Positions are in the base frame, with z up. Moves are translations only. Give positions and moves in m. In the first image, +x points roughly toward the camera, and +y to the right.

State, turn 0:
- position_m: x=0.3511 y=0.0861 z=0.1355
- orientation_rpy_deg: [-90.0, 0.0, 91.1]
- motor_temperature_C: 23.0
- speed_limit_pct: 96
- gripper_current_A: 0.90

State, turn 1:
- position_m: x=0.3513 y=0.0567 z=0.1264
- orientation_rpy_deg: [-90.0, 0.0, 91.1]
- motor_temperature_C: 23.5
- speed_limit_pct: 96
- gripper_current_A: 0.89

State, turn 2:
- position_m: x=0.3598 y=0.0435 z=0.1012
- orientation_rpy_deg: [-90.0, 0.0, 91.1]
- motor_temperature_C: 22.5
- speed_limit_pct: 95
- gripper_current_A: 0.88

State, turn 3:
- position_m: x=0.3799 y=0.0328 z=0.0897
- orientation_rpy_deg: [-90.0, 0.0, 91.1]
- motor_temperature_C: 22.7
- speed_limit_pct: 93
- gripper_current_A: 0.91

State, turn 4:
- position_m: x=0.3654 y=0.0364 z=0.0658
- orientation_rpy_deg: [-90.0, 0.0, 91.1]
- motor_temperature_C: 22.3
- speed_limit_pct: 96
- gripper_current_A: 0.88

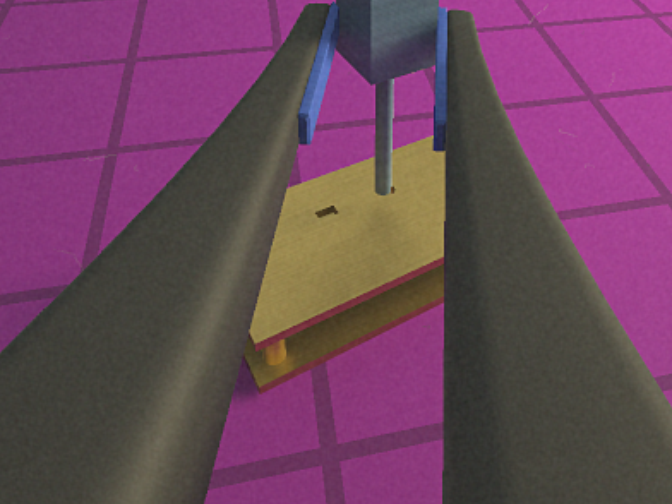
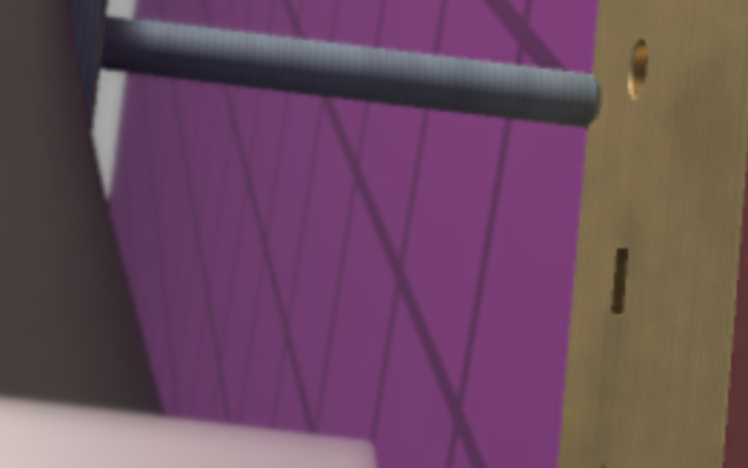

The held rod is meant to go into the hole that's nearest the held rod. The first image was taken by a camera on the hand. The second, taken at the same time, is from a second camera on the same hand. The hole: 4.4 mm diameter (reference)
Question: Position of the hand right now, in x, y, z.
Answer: x=0.3654 y=0.0364 z=0.0658
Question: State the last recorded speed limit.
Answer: 96%
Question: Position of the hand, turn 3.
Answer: x=0.3799 y=0.0328 z=0.0897
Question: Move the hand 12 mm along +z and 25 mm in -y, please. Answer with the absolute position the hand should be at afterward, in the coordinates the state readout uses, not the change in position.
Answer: x=0.3654 y=0.0114 z=0.0778
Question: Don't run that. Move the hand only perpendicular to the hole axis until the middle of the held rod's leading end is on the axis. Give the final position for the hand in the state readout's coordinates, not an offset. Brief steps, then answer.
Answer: Now at x=0.3654 y=0.0364 z=0.0658
Move by x=-0.0053 y=0.0002 z=0.0000
x: 0.3654 - 0.0053 = 0.3601
y: 0.0364 + 0.0002 = 0.0366
z: 0.0658 + 0.0000 = 0.0658
So: x=0.3601 y=0.0366 z=0.0658
